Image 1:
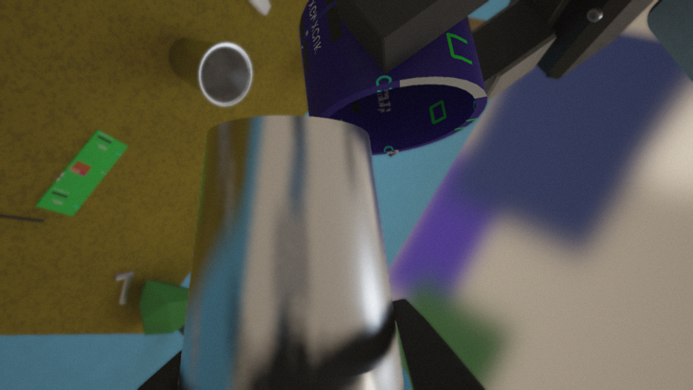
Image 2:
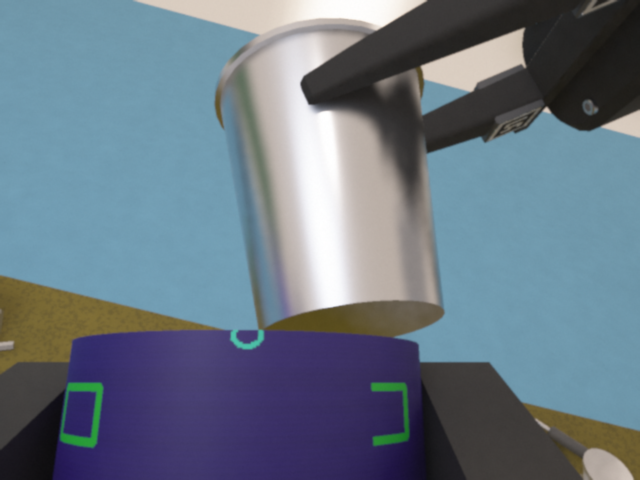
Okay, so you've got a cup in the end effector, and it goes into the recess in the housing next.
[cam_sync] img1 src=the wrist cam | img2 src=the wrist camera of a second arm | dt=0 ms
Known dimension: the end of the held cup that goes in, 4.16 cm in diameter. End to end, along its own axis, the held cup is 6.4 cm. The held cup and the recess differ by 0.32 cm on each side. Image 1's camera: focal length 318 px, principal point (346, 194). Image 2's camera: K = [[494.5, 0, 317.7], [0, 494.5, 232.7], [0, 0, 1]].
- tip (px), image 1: (291, 140)
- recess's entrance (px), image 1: (396, 126)
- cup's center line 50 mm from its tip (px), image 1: (295, 332)
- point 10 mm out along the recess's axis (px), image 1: (401, 156)
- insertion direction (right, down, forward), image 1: [-0.13, -0.97, 0.20]
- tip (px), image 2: (351, 327)
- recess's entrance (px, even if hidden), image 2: (252, 346)
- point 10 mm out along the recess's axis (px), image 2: (254, 287)
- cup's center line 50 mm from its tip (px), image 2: (325, 142)
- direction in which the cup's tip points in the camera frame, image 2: [0.11, 0.91, -0.40]
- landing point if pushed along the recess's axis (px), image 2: (352, 355)
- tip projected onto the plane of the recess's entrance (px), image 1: (289, 119)
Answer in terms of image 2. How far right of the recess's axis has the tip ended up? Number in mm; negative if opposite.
19
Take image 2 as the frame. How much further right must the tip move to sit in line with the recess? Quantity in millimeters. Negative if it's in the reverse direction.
-19
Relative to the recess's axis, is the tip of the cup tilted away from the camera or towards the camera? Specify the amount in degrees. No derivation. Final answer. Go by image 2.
towards, 7°
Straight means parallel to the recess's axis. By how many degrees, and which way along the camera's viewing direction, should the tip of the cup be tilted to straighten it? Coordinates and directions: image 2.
7° away from the camera
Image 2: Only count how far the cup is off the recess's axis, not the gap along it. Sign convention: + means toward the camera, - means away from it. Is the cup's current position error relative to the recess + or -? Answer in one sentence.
The error is -.
